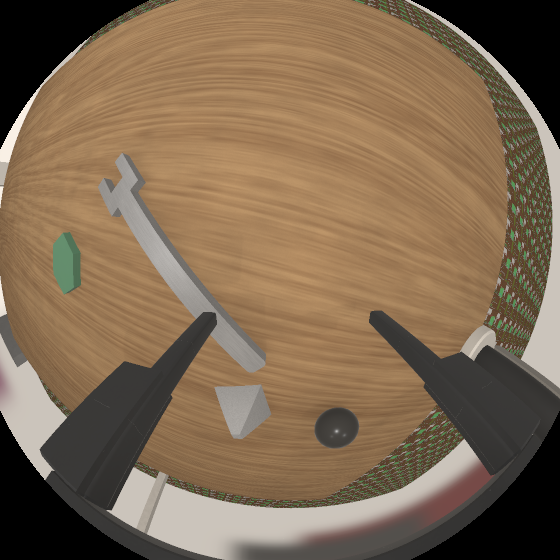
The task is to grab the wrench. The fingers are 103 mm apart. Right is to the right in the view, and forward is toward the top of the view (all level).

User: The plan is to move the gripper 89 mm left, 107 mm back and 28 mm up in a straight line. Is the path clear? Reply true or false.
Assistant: true
